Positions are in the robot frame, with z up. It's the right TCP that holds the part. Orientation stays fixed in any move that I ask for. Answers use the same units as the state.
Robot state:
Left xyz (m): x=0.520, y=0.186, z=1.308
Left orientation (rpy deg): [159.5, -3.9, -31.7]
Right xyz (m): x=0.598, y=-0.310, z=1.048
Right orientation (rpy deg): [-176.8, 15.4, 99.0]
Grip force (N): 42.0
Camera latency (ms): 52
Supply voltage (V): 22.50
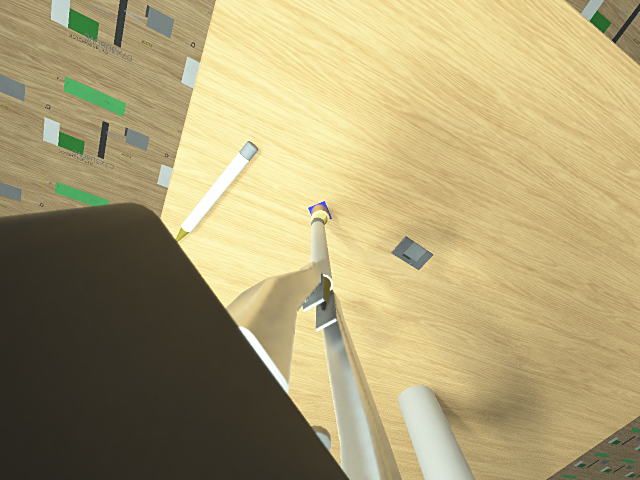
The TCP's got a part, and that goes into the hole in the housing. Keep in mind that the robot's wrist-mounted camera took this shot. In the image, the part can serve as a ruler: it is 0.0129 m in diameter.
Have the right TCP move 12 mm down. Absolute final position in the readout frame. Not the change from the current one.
x=0.598, y=-0.310, z=1.036
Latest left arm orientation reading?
[159.5, -3.9, -31.7]
